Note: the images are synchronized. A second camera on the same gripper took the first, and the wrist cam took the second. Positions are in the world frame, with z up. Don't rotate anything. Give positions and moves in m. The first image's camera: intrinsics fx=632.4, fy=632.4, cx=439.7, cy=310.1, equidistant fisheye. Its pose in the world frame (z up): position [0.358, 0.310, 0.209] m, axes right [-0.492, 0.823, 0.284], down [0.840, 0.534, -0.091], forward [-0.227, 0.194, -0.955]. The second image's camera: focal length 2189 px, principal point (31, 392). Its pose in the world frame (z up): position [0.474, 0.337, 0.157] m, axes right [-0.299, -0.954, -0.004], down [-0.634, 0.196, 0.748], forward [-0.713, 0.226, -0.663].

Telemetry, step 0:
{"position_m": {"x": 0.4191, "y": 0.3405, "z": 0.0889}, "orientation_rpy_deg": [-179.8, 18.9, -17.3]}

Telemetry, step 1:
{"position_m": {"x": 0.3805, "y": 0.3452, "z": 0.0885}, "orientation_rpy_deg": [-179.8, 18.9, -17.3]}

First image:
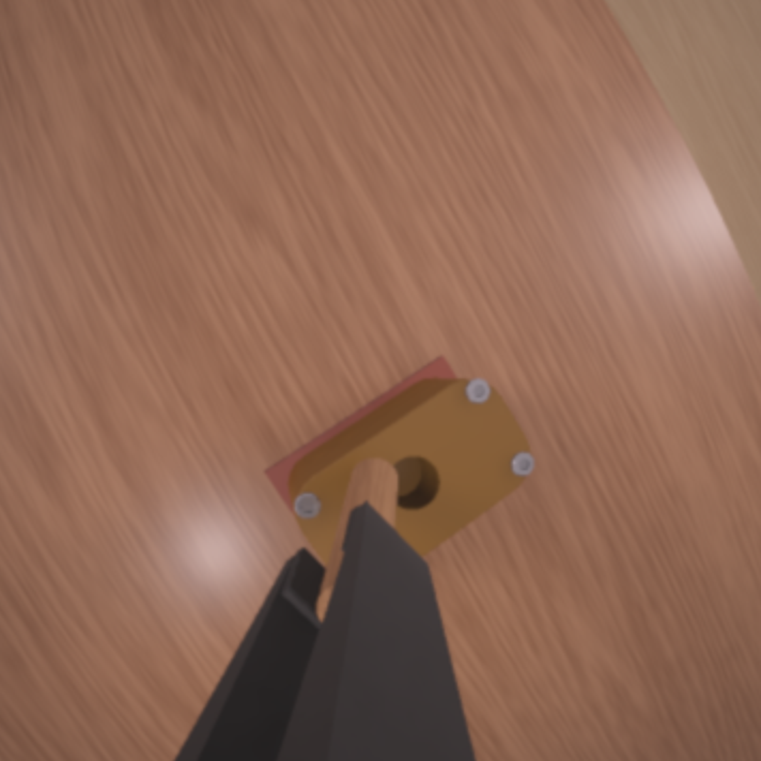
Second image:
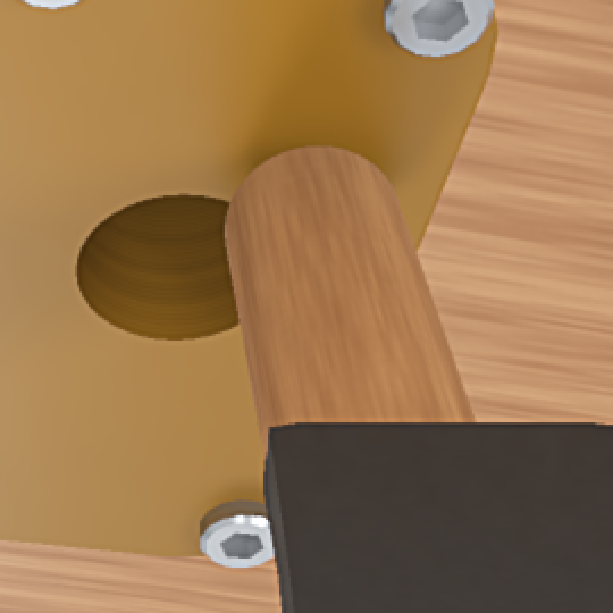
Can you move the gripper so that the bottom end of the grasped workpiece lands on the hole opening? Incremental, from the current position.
{"x": -0.0037, "y": 0.0104, "z": -0.0017}

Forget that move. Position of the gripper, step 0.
{"x": 0.4191, "y": 0.3405, "z": 0.0889}
